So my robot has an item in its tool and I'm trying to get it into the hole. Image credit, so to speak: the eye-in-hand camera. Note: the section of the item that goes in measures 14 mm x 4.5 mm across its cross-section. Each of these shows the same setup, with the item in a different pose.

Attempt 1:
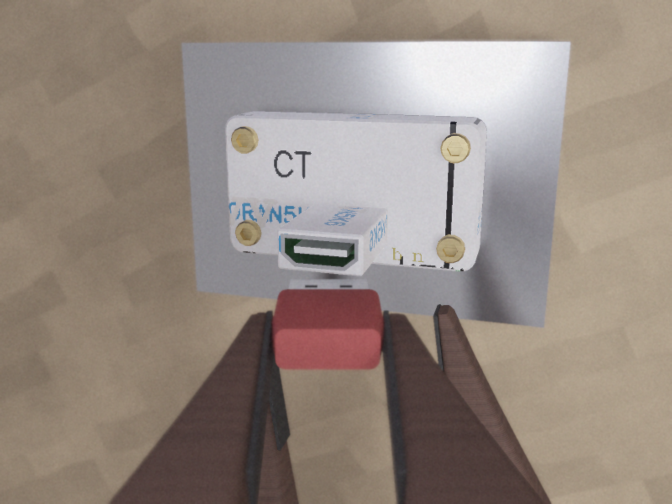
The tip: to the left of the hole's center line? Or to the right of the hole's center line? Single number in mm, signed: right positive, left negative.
5.7
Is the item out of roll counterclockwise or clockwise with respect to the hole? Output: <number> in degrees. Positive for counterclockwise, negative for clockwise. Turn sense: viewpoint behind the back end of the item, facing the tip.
0
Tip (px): (328, 290)
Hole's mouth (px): (319, 252)
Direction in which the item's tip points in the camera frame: [0.00, -0.27, 0.96]

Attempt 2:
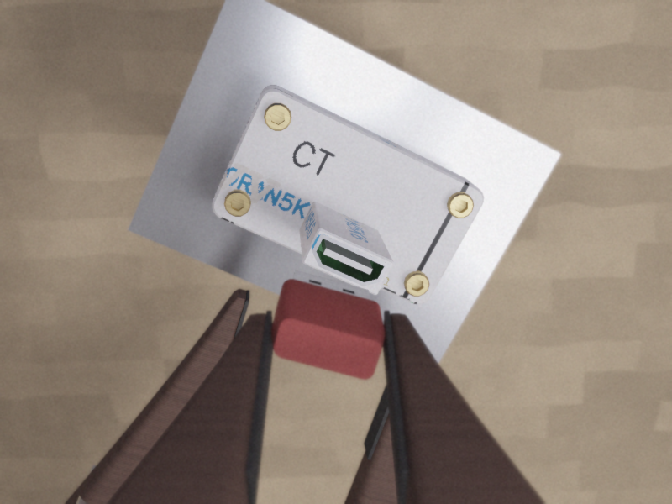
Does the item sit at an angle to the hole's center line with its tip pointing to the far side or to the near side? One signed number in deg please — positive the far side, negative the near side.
3
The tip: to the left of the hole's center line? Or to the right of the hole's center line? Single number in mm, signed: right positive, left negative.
-5.1
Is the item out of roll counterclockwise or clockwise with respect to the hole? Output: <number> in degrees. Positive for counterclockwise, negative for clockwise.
10
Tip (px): (328, 290)
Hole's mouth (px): (348, 262)
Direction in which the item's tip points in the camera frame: [0.00, -0.27, 0.96]
